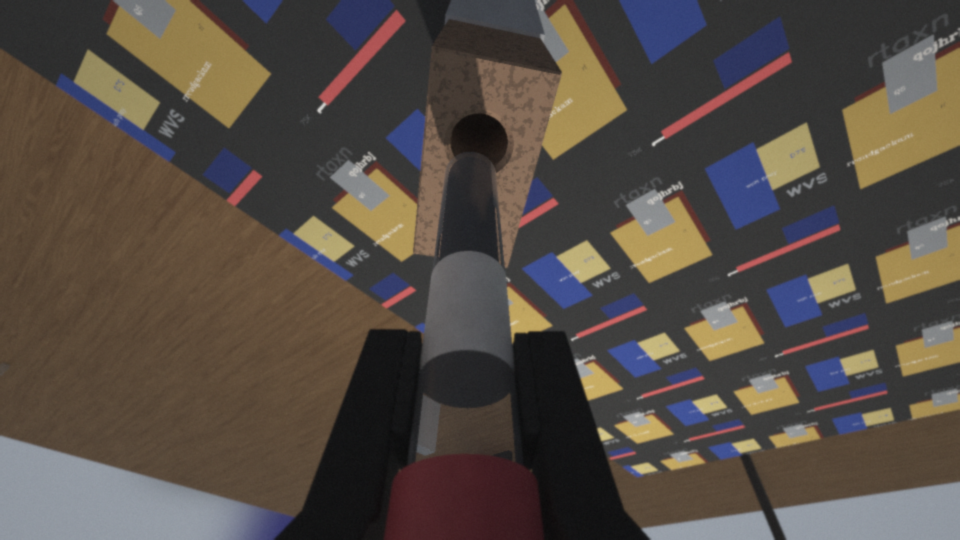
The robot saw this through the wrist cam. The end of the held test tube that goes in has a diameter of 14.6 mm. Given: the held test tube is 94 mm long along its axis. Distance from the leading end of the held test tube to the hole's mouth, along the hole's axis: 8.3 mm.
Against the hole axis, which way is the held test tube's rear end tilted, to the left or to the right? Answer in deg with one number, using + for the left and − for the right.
-2

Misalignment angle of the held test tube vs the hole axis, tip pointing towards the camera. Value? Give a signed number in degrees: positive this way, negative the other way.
+1

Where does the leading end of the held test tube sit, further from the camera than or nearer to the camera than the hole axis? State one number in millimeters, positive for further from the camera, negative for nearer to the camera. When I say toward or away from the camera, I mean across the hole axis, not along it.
+5.7

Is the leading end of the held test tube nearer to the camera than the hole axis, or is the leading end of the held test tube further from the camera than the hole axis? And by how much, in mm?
5.7 mm further

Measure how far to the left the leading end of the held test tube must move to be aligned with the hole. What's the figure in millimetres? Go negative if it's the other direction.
-1.8

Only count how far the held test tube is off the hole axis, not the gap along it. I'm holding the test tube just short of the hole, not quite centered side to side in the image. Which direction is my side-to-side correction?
Rightward.
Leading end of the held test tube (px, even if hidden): [470, 175]
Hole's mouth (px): [478, 145]
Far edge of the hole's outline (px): [476, 172]
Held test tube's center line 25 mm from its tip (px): [469, 222]
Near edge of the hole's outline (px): [481, 115]
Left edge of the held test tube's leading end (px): [447, 173]
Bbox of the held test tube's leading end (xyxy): [447, 153, 493, 195]
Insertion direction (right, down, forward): [0.02, -0.62, 0.79]
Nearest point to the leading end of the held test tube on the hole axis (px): [478, 156]
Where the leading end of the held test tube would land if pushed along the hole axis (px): [471, 163]
